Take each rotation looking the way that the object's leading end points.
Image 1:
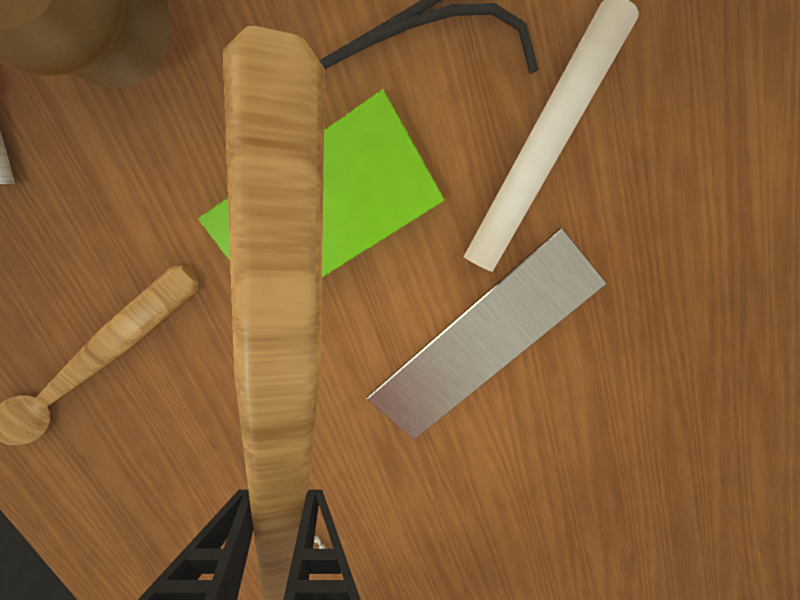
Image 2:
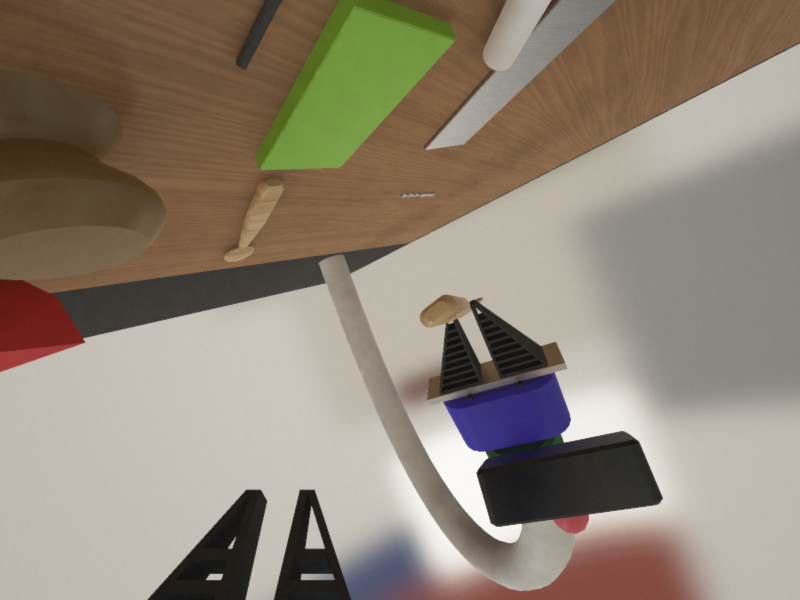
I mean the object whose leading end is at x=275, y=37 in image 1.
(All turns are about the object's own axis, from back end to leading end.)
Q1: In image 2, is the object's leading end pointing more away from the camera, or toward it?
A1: toward
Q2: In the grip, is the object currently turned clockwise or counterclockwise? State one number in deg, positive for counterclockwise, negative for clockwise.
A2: -18
